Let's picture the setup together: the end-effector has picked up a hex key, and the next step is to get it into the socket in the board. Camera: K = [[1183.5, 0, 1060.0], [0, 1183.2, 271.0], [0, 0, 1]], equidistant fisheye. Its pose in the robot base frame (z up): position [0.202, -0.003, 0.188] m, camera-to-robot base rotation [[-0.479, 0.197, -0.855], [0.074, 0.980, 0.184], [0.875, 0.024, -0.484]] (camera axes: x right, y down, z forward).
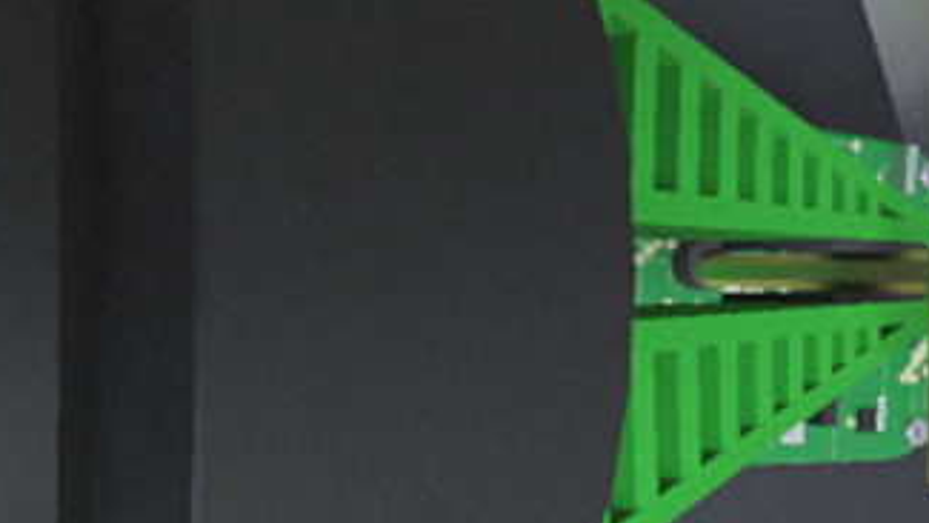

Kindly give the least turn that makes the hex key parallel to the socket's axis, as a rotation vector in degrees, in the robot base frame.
[-2, -6, 0]
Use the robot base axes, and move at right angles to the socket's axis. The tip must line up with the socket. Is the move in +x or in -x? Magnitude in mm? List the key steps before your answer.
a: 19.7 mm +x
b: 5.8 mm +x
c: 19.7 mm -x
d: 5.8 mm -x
Move down in the image ≈ -1.4 mm, along [0.20, 0.98, 0.02]
Move away from the camera ≈ 5.8 mm, along [-0.95, 0.19, 0.25]
x: -1.4 × 0.2 + 5.8 × -0.95 = -5.8 mm
Answer: d
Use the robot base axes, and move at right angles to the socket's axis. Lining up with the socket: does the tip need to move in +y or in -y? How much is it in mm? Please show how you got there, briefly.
Move down in the image ≈ -1.4 mm, along [0.20, 0.98, 0.02]
Move away from the camera ≈ 5.8 mm, along [-0.95, 0.19, 0.25]
y: -1.4 × 0.98 + 5.8 × 0.19 = -0.3 mm
Answer: 0.3 mm -y
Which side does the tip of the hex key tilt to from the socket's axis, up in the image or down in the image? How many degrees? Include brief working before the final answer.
Tip at x=709, y=271
50 mm back along its center line: x=872, y=271
If it were straight, that would be at x=908, y=274
The difference has a component of 2.7 px up in the image
At about 8.19 px/mm, that's 2.7 / 8.19 = 0.3 mm
Its rear end leans asin(0.3 / 50) = 0° that way
Answer: 0 deg
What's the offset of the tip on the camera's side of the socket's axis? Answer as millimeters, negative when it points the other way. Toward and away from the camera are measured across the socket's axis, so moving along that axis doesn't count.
5.8
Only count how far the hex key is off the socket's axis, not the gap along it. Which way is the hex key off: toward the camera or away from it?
Toward the camera, 5.8 mm.
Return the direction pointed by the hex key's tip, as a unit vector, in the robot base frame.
[-0.35, 0.09, -0.93]
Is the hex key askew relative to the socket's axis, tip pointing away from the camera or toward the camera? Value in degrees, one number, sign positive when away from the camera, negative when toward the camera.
6
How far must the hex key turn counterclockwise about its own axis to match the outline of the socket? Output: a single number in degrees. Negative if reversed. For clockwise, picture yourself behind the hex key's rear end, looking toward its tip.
-4
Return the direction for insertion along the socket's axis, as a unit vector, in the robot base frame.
[-0.25, 0.07, -0.97]
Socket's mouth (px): x=713, y=262
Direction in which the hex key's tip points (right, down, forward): [-0.64, 0.00, 0.76]
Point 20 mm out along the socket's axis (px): x=777, y=263
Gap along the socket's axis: 9.2 mm
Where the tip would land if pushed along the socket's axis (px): x=682, y=271
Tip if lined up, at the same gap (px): x=741, y=263
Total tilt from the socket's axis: 6 deg
